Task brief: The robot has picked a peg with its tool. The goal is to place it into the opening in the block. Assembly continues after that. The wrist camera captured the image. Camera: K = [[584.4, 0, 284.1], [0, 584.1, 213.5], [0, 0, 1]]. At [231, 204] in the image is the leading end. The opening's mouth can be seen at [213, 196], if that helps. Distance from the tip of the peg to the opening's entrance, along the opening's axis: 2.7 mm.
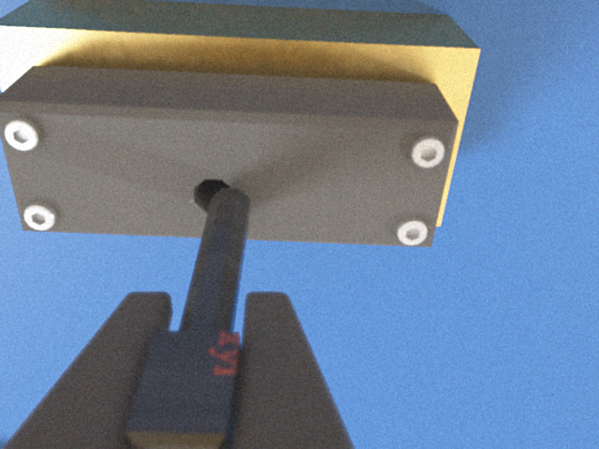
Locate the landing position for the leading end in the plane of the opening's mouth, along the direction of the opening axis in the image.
[232, 197]
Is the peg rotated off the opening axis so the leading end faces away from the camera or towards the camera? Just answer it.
towards
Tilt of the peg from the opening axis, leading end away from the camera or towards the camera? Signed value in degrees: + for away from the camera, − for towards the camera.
-2
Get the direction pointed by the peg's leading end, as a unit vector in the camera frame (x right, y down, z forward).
[0.03, -0.56, 0.83]
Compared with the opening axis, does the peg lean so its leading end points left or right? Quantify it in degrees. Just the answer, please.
1° right
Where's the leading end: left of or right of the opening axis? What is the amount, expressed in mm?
3.7 mm right
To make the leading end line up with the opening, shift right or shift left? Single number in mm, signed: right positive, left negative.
-3.7
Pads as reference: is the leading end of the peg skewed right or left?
right
